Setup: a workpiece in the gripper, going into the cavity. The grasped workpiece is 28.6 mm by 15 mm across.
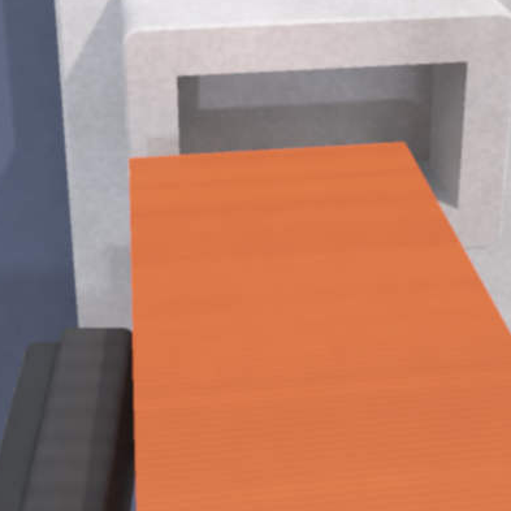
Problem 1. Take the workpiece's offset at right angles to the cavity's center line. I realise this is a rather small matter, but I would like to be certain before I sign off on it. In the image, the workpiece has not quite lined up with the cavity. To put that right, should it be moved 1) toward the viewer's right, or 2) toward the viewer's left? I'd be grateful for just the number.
1
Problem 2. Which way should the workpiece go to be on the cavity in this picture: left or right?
right
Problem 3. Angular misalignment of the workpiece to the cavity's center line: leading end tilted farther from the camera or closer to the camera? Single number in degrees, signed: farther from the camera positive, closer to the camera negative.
0
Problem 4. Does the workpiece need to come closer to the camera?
Yes.
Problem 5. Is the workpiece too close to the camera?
No.
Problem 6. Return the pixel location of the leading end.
[268, 213]
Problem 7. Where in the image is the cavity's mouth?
[323, 145]
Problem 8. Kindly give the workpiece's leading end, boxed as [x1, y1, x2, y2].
[128, 141, 404, 284]
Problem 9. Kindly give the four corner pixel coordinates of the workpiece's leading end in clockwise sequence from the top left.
[128, 157], [404, 141], [398, 265], [135, 284]
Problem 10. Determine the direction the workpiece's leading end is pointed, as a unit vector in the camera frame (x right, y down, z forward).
[-0.13, -0.35, 0.93]
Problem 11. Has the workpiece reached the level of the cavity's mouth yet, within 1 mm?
no
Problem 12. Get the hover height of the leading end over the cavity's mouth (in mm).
8.0 mm
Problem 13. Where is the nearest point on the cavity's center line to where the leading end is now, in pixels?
[336, 178]
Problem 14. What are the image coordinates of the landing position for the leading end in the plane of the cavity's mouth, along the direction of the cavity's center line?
[259, 178]
